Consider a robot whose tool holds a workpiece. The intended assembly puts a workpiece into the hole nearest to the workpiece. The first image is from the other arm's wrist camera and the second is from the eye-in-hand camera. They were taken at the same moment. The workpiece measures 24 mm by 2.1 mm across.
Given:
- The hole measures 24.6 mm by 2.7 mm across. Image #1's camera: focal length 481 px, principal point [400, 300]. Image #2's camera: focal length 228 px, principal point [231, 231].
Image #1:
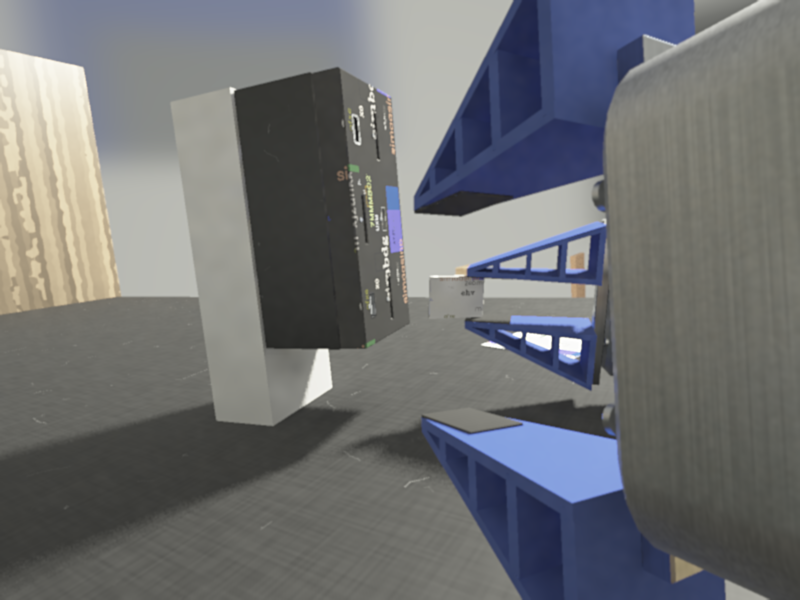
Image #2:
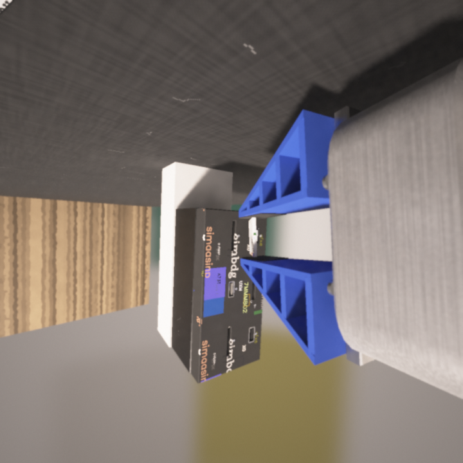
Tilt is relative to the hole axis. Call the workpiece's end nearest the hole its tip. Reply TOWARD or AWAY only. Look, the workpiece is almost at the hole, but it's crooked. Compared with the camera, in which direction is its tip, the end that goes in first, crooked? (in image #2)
AWAY
